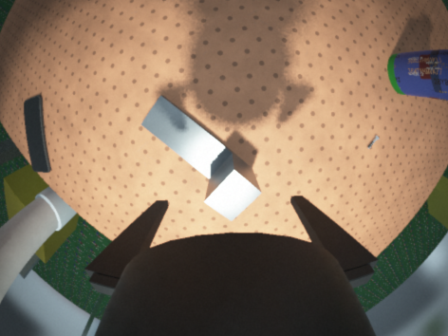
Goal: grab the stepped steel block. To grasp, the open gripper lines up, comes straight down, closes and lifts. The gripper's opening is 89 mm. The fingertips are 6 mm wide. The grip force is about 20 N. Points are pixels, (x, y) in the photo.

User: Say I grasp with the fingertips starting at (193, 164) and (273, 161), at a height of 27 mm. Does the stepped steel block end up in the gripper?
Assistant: No
